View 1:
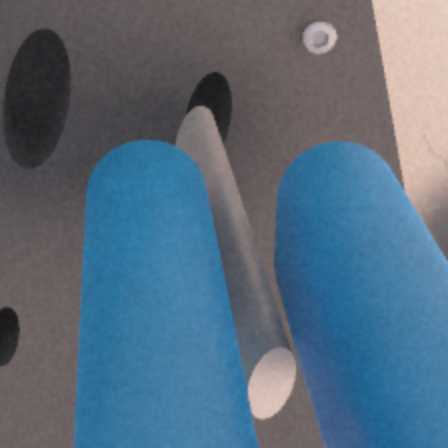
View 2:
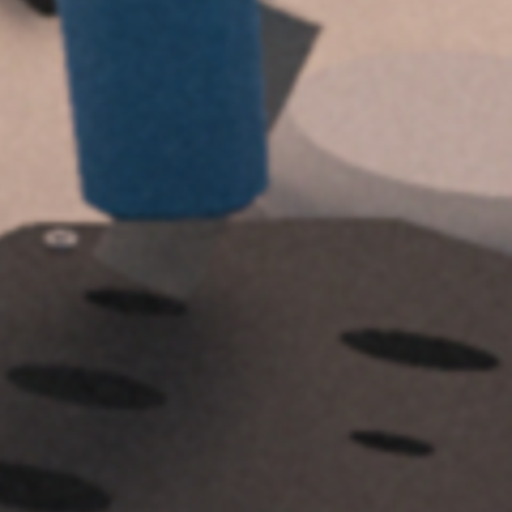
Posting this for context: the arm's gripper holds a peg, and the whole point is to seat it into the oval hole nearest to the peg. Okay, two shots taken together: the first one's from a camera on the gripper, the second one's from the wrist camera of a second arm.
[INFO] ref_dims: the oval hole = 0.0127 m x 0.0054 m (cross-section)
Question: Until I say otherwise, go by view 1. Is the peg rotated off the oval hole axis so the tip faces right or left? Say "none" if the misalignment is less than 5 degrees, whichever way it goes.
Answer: none
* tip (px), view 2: (143, 276)
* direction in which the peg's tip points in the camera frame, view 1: [-0.20, -0.72, 0.67]
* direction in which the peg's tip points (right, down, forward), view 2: [-0.38, 0.84, 0.38]
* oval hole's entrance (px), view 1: (207, 121)
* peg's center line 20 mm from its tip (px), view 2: (217, 119)
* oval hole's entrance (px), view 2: (135, 302)

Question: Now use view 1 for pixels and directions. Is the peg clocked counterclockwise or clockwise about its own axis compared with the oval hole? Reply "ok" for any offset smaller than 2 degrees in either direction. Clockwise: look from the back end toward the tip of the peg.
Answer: counterclockwise

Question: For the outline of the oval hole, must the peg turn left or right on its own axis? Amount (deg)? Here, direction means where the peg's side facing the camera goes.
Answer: 8 degrees right
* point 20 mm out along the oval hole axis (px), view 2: (143, 142)
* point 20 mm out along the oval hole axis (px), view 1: (225, 198)

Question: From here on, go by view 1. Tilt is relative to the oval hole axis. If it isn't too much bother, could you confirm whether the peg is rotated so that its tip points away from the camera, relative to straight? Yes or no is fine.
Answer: No

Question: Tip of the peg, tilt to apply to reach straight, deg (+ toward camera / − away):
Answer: -22°
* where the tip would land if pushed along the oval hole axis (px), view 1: (192, 128)
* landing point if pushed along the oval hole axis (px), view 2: (141, 310)
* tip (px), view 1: (195, 144)
